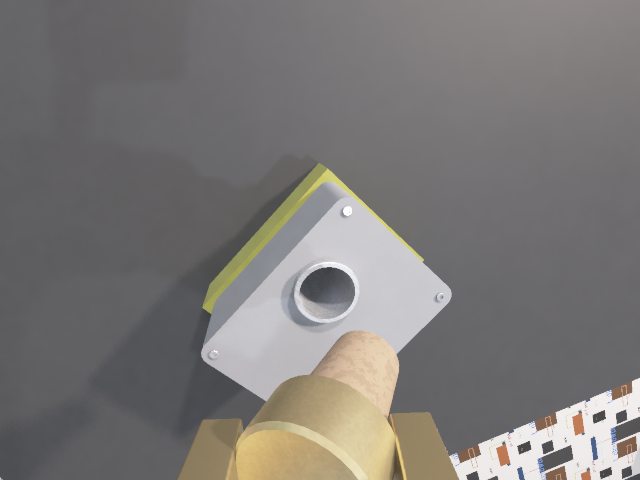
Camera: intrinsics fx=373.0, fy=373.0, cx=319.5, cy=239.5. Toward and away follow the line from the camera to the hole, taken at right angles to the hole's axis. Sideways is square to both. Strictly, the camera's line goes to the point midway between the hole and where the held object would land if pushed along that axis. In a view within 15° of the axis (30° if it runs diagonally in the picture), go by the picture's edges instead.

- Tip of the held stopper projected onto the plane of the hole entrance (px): (335, 293)
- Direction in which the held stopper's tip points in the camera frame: [0.39, -0.30, 0.87]
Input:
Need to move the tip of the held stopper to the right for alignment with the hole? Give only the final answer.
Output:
No
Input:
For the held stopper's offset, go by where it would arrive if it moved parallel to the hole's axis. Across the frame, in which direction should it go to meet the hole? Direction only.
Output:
left
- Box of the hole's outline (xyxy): [299, 267, 354, 319]
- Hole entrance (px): (327, 293)
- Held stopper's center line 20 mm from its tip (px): (341, 408)
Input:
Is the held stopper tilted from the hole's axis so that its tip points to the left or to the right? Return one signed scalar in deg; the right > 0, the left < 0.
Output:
30
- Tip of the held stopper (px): (365, 360)
